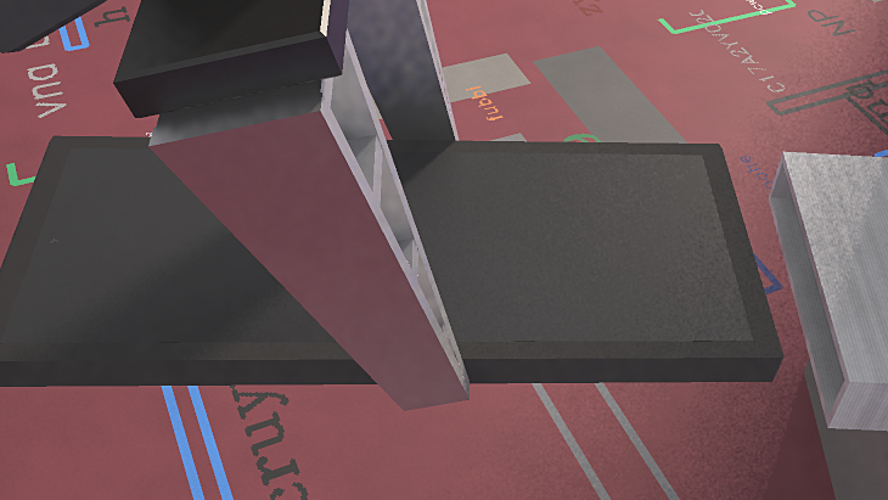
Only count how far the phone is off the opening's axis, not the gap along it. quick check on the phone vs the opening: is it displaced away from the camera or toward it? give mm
toward the camera, 4.8 mm
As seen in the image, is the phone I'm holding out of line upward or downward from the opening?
upward
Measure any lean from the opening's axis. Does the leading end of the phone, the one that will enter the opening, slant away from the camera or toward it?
away
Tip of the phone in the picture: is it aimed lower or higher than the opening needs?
higher
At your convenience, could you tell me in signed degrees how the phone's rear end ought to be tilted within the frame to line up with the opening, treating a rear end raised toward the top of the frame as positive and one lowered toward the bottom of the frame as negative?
+3°
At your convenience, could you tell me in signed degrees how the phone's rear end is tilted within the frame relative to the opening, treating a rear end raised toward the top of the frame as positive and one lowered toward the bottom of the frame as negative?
-3°
